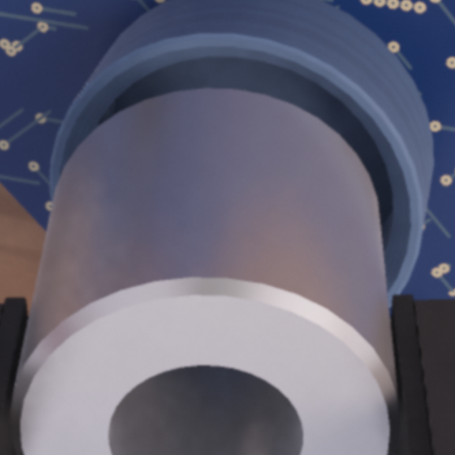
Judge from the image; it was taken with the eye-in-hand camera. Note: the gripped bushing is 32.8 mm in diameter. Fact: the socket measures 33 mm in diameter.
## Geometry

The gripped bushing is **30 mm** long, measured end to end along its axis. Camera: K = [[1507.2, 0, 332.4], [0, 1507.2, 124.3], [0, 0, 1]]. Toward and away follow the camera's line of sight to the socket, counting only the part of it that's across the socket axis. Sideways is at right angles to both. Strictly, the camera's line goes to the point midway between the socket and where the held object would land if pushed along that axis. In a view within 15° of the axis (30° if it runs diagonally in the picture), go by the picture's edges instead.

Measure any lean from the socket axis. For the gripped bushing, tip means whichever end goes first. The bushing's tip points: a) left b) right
a
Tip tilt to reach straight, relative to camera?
2° away from the camera.
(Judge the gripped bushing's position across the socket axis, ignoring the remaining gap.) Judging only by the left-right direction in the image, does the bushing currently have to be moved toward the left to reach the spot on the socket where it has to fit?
No
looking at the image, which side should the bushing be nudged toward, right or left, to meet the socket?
right
